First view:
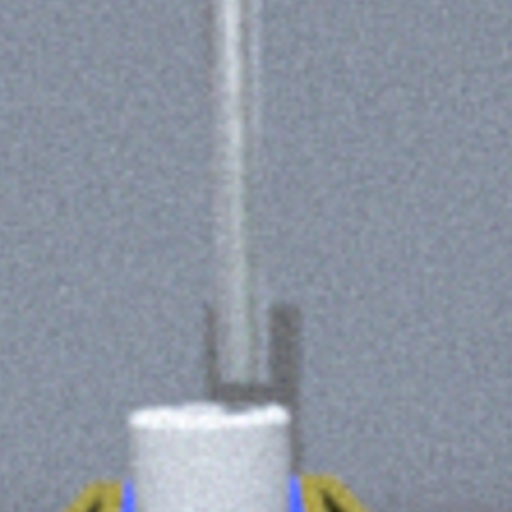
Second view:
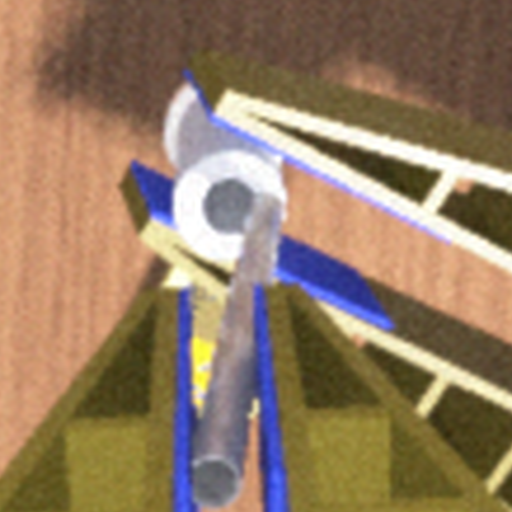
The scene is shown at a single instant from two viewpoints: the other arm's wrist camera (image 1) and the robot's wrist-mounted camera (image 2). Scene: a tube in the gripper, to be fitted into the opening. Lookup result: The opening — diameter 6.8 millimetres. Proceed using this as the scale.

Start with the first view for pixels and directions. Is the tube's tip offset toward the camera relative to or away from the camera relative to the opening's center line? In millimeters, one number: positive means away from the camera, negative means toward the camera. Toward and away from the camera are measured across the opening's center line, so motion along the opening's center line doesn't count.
-3
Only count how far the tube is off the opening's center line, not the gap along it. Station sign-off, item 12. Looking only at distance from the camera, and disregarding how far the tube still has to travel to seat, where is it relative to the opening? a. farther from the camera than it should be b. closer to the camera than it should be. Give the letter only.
b
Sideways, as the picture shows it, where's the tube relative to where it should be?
Too far right
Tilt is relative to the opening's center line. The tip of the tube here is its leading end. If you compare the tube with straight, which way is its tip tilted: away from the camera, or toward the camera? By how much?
Toward the camera, 6 degrees
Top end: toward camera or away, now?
away
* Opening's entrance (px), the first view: (208, 413)
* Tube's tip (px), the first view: (242, 384)
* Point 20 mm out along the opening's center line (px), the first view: (200, 151)
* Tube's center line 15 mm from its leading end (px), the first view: (237, 184)
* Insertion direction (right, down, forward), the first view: [0.03, 0.98, 0.20]
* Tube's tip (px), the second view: (265, 207)
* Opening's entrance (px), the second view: (229, 207)
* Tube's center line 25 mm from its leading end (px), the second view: (253, 271)
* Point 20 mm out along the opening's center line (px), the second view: (232, 266)
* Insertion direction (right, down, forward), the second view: [0.01, -0.42, 0.91]
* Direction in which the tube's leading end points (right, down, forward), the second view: [0.09, -0.37, 0.92]
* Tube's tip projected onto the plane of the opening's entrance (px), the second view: (264, 201)
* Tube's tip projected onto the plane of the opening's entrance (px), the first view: (243, 416)
